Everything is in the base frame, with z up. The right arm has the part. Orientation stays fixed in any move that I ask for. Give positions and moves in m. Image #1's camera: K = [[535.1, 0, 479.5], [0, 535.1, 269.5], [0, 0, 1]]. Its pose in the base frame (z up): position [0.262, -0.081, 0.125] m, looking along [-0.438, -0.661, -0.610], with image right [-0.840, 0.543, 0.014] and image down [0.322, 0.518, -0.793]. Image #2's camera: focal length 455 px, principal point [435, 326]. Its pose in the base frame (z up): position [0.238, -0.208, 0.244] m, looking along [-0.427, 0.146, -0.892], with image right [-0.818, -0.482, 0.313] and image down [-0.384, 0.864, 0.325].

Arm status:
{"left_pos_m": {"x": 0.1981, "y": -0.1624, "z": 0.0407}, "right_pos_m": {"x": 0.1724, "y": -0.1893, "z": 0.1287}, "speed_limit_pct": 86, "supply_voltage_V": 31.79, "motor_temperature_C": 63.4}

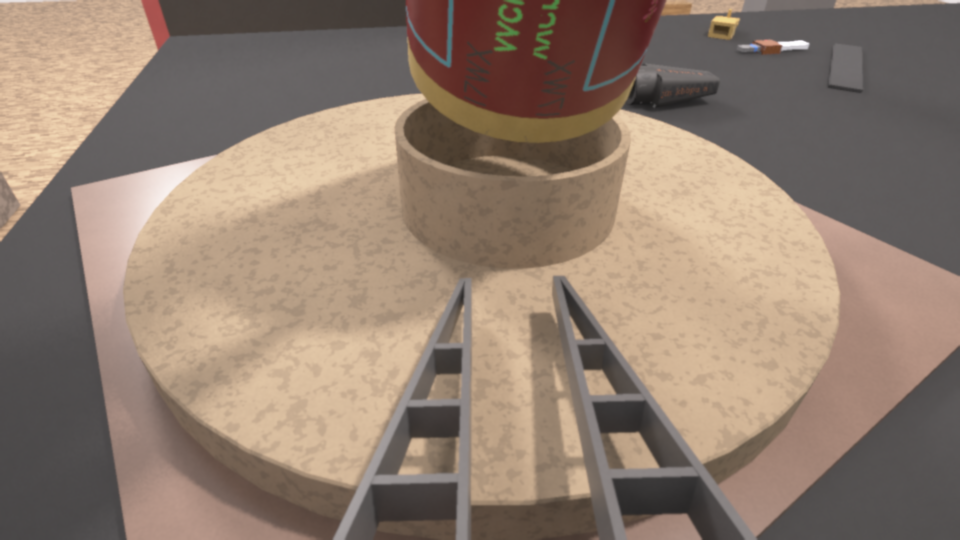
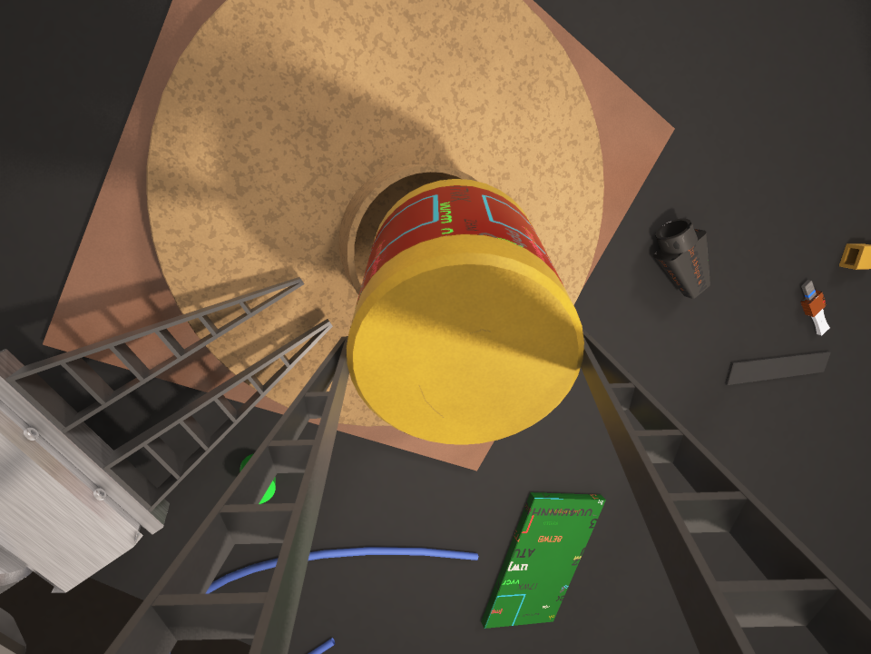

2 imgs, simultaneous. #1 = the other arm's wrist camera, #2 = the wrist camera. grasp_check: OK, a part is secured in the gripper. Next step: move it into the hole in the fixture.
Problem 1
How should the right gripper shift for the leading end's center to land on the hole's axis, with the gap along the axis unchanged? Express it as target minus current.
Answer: {"x": 0.0035, "y": 0.0023, "z": 0.0000}
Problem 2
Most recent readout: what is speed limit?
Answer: 86%
